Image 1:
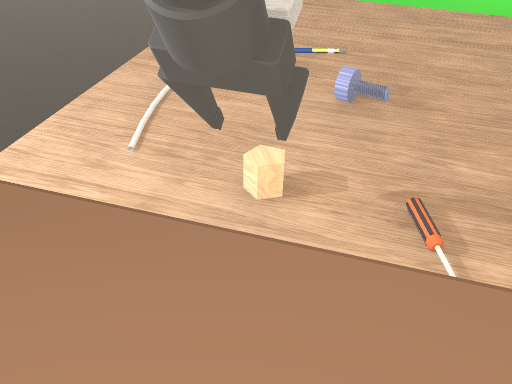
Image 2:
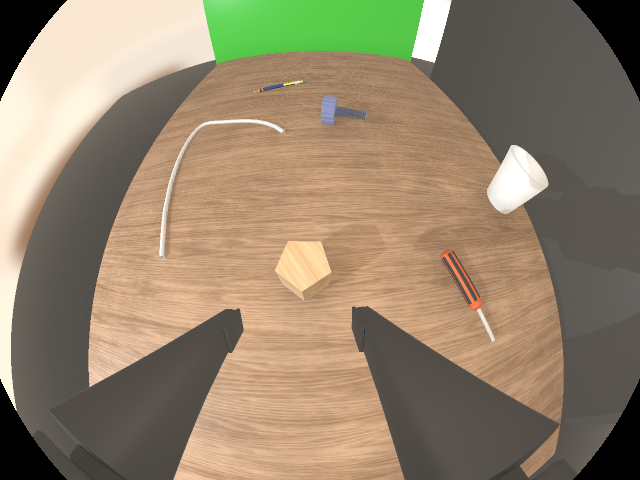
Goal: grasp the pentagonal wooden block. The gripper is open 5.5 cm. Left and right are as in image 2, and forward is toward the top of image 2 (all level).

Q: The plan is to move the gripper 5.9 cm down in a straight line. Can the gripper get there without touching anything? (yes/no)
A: yes
